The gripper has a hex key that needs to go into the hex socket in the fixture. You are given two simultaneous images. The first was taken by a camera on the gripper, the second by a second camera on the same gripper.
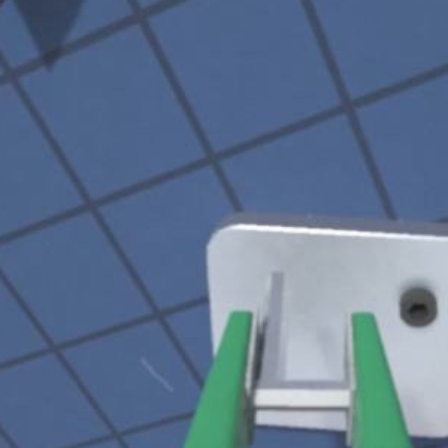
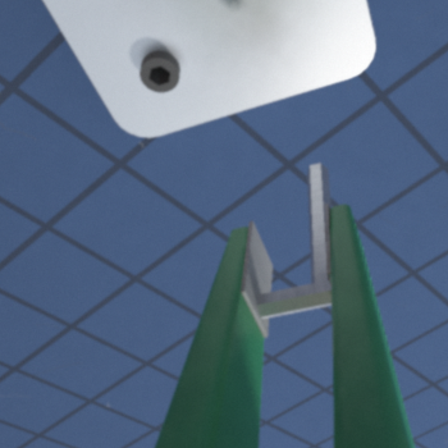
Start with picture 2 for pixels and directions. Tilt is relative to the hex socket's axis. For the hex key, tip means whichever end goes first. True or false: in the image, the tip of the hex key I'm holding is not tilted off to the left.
True
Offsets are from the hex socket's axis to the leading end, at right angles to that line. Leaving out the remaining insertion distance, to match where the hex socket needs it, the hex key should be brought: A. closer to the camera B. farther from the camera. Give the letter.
A
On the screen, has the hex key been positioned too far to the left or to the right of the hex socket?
It has been positioned too far to the right.
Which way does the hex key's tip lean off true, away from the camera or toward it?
Toward
